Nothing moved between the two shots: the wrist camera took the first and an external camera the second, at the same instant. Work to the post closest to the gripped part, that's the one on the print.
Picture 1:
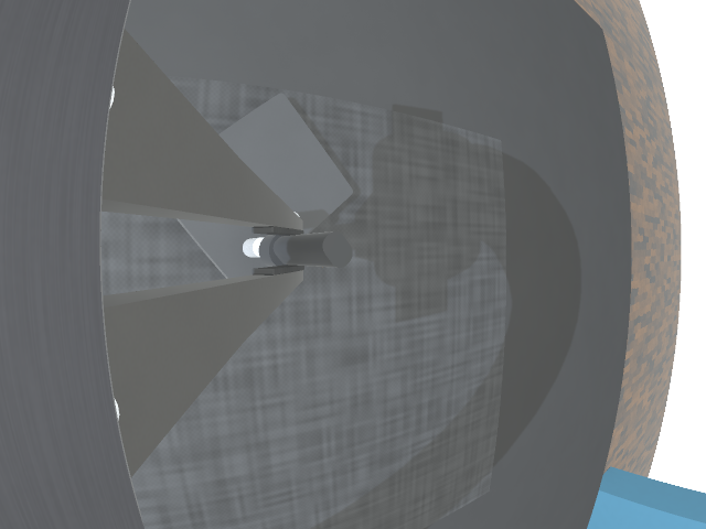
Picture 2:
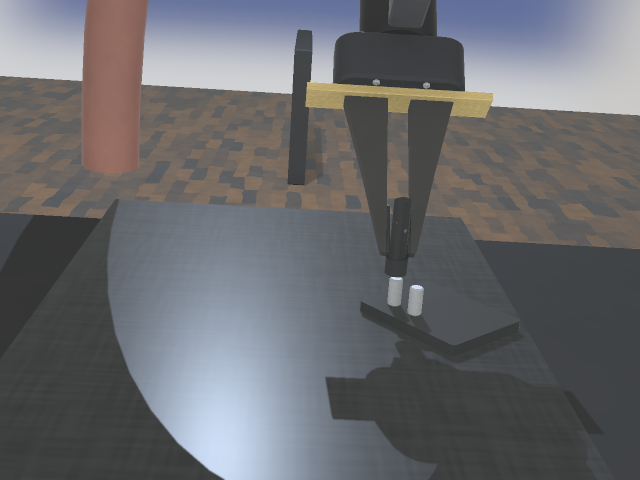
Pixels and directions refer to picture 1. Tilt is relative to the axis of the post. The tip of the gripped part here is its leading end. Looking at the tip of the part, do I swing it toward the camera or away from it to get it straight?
Away
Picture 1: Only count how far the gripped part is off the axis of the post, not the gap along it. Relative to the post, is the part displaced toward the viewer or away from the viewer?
Away from the viewer
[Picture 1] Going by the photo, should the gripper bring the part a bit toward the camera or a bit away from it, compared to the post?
A bit toward the camera, 4 mm.
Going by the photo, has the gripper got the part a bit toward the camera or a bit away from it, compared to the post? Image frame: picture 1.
A bit away from the camera, 4 mm.
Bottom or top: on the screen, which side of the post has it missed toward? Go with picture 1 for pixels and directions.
bottom
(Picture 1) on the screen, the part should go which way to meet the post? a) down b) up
b
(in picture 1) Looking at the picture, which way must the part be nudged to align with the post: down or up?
Up
